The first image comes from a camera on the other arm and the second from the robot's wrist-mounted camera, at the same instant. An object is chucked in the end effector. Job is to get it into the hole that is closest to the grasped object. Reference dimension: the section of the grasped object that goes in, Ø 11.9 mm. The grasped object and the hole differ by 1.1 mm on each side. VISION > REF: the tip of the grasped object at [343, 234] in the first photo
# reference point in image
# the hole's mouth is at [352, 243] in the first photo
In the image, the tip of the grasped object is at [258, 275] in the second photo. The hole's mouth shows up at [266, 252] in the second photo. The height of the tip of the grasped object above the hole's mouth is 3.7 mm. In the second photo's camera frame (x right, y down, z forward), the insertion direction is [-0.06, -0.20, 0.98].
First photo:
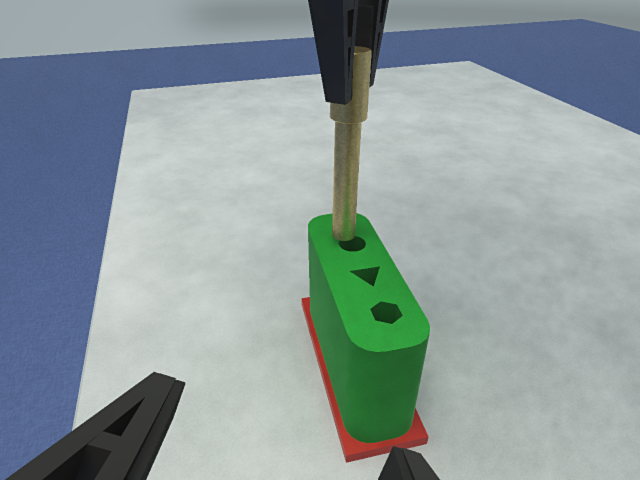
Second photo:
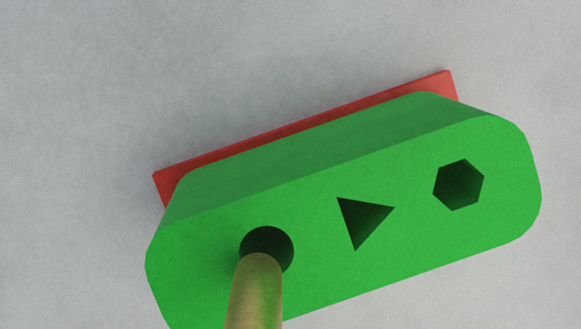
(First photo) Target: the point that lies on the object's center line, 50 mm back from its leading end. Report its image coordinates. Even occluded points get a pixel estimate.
[347, 141]
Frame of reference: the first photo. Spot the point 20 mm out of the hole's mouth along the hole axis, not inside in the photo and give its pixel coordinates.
[353, 210]
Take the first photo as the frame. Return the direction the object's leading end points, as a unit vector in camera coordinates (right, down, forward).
[-0.01, 0.84, 0.54]
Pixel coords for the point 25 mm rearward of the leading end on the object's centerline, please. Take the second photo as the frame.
[254, 317]
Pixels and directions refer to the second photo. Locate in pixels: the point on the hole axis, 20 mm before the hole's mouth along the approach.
[268, 282]
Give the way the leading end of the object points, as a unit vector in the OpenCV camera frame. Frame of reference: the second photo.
[-0.01, -0.19, 0.98]
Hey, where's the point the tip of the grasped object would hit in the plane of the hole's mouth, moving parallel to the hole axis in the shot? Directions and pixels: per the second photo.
[258, 270]
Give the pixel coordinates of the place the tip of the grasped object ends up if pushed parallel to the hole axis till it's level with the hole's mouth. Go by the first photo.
[343, 240]
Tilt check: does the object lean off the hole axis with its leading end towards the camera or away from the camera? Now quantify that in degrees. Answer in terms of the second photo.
Away, 1°
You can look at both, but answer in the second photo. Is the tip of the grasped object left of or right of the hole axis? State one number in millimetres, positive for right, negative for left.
-2.4
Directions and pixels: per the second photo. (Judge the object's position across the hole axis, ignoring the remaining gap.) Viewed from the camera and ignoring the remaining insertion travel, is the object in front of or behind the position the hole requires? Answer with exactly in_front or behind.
behind
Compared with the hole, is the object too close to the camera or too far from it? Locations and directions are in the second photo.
Too far
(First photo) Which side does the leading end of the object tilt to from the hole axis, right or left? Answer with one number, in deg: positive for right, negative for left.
-1
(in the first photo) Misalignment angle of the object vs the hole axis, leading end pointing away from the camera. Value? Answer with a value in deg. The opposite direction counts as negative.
-3
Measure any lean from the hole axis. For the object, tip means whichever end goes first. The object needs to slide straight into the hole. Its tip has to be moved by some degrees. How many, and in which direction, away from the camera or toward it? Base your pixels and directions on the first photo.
3 degrees, away from the camera.
